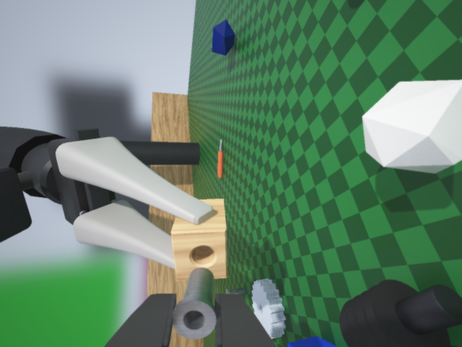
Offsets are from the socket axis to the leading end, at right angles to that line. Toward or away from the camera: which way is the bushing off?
Toward the camera

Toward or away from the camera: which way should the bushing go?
Away from the camera

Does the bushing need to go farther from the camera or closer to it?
Farther from the camera, by 0.8 mm.

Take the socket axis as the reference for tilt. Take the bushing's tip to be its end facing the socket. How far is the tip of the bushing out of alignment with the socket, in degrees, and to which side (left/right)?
4 degrees, right

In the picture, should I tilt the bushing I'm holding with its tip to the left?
Yes

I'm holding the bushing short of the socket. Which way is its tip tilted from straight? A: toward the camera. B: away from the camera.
B
